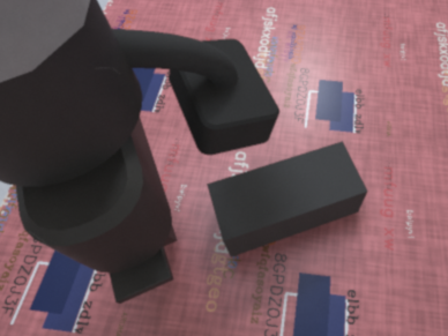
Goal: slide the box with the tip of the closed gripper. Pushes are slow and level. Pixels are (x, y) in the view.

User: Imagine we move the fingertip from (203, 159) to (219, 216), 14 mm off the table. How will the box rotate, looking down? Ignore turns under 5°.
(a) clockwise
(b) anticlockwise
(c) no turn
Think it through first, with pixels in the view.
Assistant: In the view, it goes mostly down.
The center of mass is at (287, 198).
The push's line passes left of the center of mass.
Pushing down, left of the center of mass, turns it counterclockwise.
Answer: b
